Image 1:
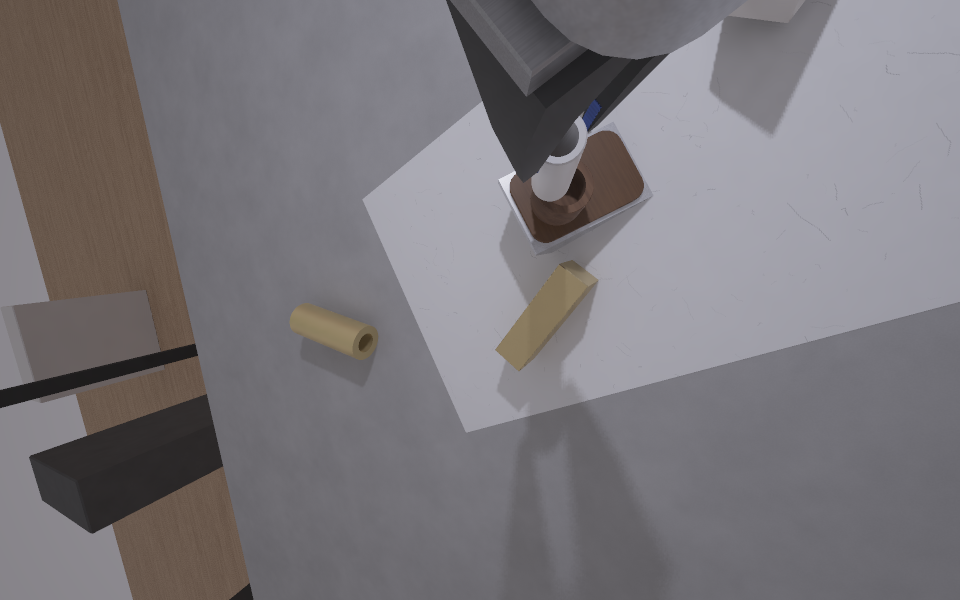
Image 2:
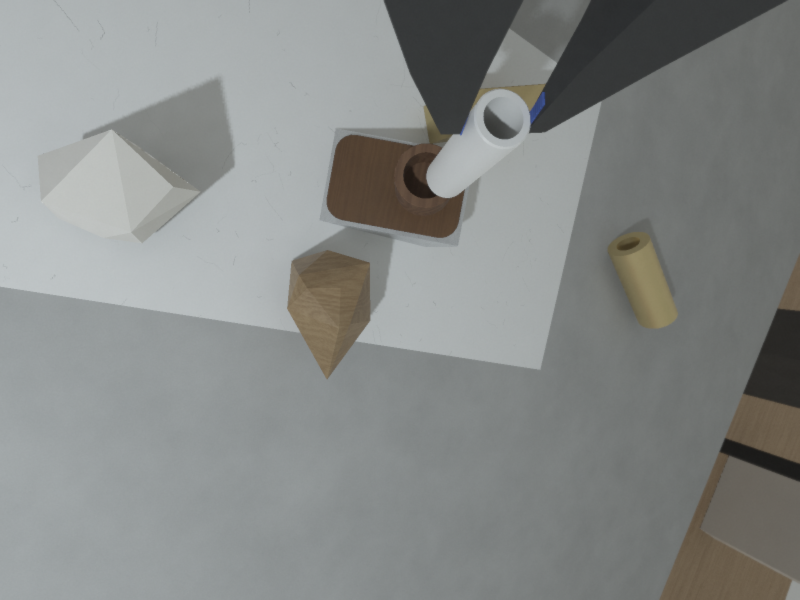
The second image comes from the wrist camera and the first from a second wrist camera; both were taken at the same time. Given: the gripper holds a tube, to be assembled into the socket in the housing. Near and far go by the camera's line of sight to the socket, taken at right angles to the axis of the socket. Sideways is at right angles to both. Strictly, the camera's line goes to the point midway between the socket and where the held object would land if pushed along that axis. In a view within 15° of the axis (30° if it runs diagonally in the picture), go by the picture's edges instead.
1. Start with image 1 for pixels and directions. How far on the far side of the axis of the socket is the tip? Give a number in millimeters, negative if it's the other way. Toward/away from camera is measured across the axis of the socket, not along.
-8
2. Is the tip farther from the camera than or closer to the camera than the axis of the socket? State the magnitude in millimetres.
closer, 8 mm
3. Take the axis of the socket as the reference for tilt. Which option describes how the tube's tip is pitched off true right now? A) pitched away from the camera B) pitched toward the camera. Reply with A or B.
A
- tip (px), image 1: [550, 182]
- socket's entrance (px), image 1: [564, 184]
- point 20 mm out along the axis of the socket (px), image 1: [571, 172]
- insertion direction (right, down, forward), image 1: [0.03, 0.05, 1.00]
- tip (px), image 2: [446, 177]
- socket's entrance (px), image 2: [426, 175]
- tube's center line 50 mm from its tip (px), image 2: [478, 144]
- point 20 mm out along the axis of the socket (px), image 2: [428, 165]
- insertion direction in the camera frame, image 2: [0.00, -0.03, 1.00]
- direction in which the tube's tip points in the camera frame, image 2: [-0.17, 0.00, 0.99]
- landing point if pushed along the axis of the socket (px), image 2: [444, 182]
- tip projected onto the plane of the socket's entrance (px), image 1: [547, 189]
